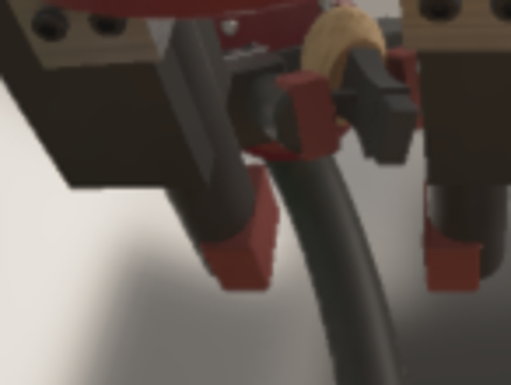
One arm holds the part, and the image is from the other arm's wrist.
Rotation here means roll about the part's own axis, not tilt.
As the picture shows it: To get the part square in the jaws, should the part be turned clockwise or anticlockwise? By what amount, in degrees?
16 deg anticlockwise

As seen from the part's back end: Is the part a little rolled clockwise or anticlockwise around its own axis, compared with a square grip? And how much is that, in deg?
16 deg anticlockwise

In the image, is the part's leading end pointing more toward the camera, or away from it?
toward
